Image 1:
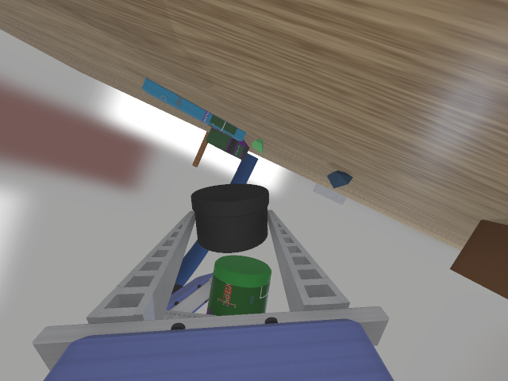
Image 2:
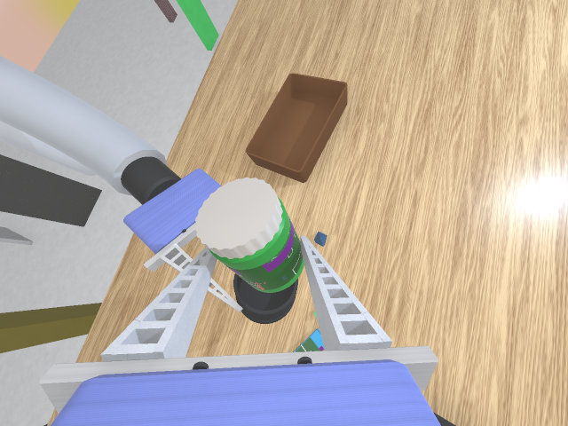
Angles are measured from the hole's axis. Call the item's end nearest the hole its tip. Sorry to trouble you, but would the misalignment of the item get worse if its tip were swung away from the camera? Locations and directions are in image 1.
Yes
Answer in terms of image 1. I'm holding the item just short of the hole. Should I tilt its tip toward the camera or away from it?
Toward the camera.
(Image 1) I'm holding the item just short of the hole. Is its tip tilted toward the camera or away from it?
Away from the camera.
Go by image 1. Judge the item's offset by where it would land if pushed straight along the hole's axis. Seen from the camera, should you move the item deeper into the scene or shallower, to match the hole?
Shallower
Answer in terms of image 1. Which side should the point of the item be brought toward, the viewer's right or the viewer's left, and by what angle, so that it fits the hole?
The viewer's left, 12°
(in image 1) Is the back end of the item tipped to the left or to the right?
left
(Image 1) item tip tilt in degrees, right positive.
12
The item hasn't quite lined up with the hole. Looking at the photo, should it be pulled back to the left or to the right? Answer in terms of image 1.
It should be pulled back to the left.
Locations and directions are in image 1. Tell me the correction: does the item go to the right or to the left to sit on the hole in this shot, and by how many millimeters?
To the left, 8.2 millimeters
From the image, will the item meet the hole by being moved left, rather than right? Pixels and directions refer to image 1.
Yes
